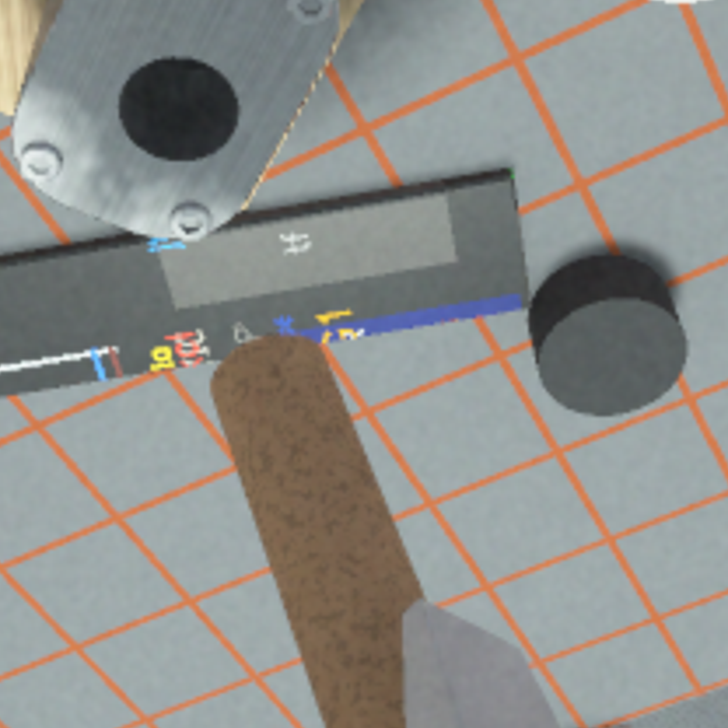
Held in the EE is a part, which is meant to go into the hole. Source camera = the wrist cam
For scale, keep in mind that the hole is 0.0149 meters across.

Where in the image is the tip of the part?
(265, 368)
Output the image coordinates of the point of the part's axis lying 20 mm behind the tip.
(326, 528)
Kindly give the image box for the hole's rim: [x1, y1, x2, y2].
[118, 57, 239, 161]
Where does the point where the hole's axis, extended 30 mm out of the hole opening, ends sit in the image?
(164, 248)
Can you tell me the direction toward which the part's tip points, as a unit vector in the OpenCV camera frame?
[-0.34, -0.69, 0.64]
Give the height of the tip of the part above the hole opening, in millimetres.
43
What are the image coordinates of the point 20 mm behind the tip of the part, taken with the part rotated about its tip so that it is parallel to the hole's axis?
(264, 507)
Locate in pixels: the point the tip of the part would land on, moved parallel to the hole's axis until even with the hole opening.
(266, 152)
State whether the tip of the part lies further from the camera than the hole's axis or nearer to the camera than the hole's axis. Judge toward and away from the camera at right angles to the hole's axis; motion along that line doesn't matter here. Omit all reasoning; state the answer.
further
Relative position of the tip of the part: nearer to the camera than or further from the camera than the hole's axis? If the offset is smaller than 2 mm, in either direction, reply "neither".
further
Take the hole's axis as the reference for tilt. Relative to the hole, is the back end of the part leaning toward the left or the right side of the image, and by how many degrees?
Toward the right side, 17 degrees
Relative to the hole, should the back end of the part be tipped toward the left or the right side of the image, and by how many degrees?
Toward the left side, 17 degrees
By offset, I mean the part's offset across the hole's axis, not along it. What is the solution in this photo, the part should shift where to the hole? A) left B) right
A
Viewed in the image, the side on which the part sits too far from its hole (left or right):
Right
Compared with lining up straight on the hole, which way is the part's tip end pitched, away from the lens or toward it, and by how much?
Toward the lens, 11°
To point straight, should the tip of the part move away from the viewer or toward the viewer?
away
